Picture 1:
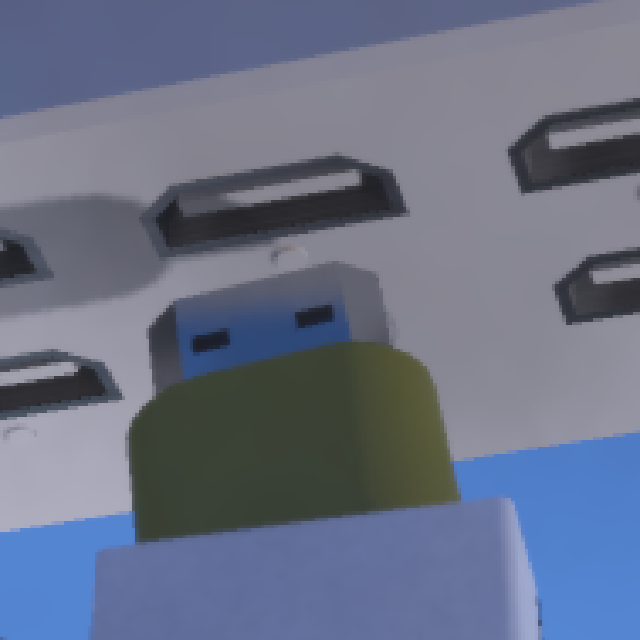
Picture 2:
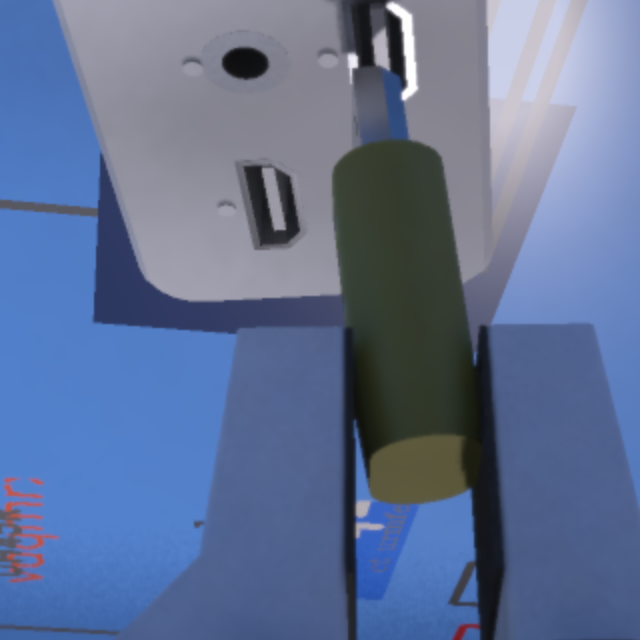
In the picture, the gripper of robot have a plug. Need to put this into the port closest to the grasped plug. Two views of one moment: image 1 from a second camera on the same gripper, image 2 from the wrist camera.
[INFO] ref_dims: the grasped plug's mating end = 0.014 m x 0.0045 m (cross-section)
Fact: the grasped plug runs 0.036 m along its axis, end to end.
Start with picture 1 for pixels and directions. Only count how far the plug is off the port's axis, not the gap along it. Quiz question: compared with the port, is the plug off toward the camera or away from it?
Away from it

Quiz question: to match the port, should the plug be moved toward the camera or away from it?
Toward it

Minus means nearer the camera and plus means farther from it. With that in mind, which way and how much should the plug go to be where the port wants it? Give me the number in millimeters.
-1 mm

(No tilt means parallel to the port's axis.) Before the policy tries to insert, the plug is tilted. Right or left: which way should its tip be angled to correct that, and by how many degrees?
Right, 7 degrees

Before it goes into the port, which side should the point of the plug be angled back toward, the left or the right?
It should be angled back toward the right.

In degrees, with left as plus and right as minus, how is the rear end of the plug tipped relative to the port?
-7°

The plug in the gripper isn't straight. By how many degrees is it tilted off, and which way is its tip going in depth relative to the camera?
7°, tip away from the camera

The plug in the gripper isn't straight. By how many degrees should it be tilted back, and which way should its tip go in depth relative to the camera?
7°, tip toward the camera

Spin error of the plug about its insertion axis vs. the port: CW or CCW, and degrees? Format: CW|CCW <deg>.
CW 4
